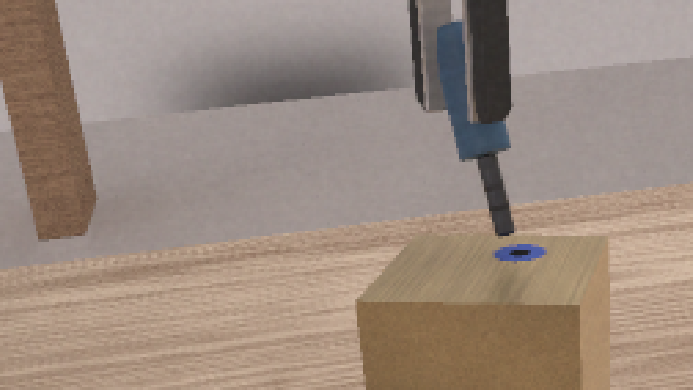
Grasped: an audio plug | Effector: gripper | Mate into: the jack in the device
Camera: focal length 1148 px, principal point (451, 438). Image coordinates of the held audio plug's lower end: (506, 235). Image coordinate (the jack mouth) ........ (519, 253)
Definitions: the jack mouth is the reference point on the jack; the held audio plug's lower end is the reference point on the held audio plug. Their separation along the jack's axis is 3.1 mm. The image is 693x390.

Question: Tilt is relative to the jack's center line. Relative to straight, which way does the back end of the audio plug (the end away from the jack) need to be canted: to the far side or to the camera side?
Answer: Camera side
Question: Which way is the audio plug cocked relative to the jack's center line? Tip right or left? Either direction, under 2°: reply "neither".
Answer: right
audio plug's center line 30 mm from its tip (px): (462, 59)
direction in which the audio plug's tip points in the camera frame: [0.25, 0.96, 0.14]
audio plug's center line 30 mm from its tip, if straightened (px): (496, 52)
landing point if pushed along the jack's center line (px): (507, 253)
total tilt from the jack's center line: 21°
